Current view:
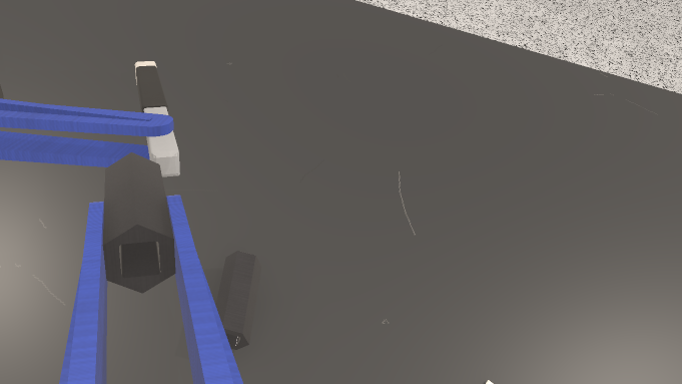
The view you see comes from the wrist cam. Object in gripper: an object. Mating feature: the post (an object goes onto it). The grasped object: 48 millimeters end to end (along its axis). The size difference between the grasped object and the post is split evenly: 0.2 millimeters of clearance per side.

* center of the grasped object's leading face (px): x=133, y=180
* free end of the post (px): x=166, y=165
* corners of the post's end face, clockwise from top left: x=153, y=156, x=177, y=154, x=178, y=175, x=155, y=177
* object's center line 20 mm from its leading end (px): x=136, y=208
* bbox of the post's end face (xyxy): [153, 154, 178, 177]
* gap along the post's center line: 5.4 mm
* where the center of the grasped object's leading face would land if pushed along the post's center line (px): x=133, y=173
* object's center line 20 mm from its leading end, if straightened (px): x=136, y=208

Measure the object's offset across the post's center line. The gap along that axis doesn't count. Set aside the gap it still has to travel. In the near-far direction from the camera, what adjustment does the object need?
Move it nearer the camera.

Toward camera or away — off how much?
1.1 mm away from the camera.
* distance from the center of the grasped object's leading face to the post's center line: 11.4 mm
